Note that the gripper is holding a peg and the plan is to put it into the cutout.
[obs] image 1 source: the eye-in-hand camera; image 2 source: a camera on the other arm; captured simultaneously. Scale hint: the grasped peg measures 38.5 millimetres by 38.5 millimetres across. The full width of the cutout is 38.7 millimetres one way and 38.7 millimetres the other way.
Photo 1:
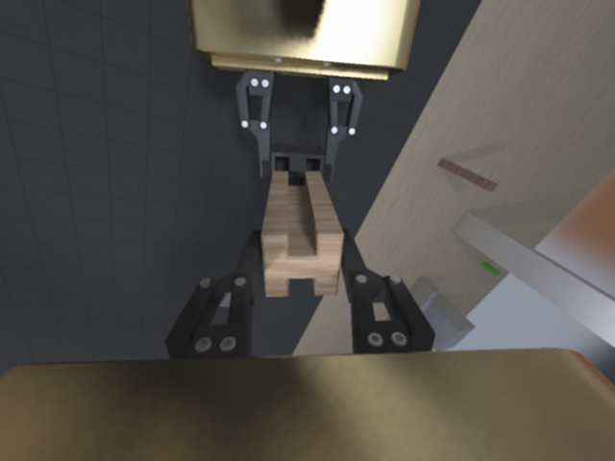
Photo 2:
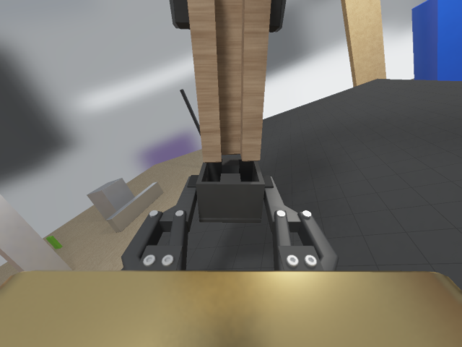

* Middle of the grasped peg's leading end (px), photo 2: (230, 151)
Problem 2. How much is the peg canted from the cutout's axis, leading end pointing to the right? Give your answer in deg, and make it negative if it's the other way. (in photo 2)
+1
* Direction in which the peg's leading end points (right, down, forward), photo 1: [-0.07, -0.49, 0.87]
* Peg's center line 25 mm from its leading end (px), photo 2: (229, 118)
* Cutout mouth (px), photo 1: (296, 179)
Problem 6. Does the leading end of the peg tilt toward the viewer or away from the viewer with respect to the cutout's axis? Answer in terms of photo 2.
Away
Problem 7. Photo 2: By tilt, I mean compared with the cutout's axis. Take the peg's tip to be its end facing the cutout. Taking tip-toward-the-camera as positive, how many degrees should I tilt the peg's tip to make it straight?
3 degrees
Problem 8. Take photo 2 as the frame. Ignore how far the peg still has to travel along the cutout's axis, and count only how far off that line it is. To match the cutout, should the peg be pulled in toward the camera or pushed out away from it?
Pulled in
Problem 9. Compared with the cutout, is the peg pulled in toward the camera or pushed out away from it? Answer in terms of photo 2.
Pushed out
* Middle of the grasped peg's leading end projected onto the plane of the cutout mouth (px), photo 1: (296, 188)
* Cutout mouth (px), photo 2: (230, 169)
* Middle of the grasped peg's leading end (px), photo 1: (296, 193)
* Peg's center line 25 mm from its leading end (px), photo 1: (297, 204)
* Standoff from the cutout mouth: 10.9 mm
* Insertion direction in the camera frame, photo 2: [0.00, 0.89, 0.46]
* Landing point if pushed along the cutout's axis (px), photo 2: (230, 164)
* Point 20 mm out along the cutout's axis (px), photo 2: (230, 143)
